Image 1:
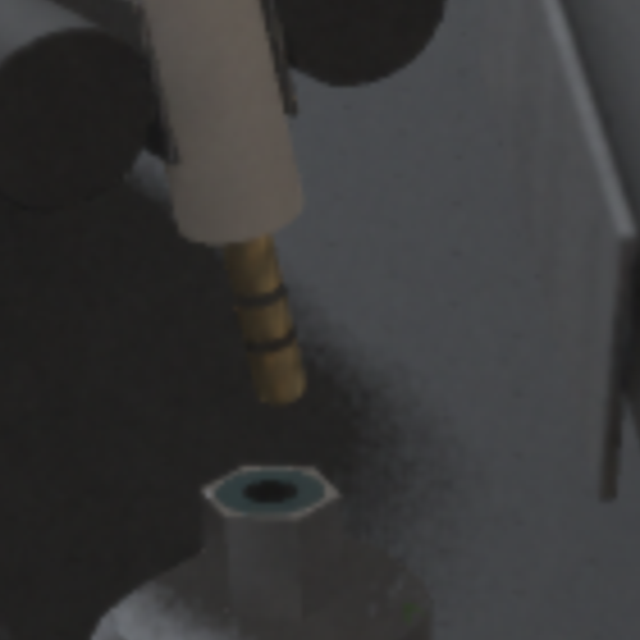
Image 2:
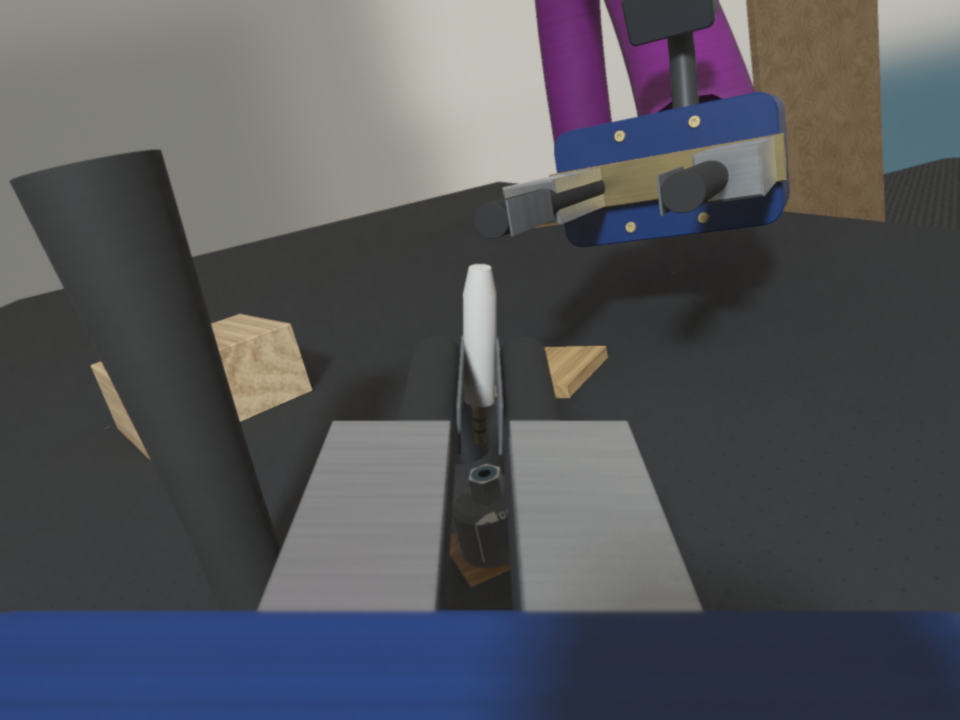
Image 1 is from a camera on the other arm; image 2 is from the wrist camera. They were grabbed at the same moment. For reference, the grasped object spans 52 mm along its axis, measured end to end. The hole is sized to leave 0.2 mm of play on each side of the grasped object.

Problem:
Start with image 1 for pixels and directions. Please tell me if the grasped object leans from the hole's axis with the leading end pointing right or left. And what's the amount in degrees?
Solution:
9° right

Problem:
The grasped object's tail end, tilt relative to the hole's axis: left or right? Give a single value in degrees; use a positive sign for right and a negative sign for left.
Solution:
-9

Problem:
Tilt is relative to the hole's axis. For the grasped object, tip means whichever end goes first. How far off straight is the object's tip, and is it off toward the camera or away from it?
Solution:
5°, away from the camera

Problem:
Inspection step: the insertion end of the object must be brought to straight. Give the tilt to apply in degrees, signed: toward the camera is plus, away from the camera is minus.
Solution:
5°

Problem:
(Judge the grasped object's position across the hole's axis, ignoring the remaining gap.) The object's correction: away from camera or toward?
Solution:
Away from the camera.

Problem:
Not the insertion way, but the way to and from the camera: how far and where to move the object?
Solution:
2.7 mm farther from the camera

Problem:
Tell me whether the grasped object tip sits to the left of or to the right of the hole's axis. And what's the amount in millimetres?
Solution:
1.2 mm right
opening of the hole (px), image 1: [270, 492]
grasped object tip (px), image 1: [282, 396]
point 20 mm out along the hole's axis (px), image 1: [257, 223]
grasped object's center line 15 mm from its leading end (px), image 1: [238, 200]
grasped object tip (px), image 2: [480, 443]
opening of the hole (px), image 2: [484, 473]
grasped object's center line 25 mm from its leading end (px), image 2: [480, 363]
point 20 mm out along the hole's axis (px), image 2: [471, 412]
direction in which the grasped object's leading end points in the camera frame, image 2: [0.00, 0.91, 0.41]
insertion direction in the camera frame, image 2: [0.18, 0.90, 0.40]
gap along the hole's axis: 8.3 mm
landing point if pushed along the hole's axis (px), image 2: [485, 467]
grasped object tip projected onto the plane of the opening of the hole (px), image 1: [288, 507]

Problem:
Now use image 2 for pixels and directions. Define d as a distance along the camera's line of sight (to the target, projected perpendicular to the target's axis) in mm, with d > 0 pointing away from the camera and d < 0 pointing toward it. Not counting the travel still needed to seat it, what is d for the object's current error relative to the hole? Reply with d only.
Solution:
2.9

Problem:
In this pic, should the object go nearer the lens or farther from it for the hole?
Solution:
Nearer
